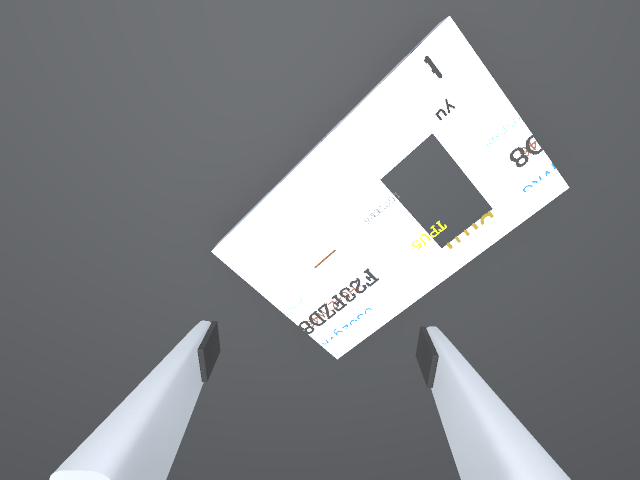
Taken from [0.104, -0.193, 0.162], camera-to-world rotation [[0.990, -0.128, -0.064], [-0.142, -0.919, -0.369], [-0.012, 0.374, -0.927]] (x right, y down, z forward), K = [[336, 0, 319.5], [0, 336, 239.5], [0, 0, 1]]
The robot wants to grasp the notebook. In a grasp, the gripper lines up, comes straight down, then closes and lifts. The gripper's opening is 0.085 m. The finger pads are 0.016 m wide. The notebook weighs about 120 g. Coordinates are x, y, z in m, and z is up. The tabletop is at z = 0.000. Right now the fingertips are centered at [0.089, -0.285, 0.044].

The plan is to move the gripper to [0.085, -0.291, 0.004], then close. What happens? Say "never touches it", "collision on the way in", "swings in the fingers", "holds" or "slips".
collision on the way in

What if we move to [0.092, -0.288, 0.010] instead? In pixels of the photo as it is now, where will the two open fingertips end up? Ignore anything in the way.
[246, 298] and [408, 302]
